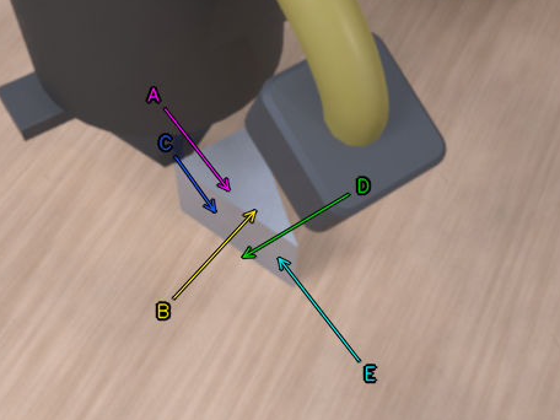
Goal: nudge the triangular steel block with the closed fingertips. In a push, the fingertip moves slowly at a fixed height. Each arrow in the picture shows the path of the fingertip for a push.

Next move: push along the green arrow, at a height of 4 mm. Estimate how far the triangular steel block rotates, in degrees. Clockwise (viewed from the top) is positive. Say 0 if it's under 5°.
59

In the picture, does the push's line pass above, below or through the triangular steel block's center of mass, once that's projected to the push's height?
Below it

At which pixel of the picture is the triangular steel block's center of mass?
(241, 199)

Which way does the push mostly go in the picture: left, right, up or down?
left

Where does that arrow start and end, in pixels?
From (348, 194) to (243, 257)
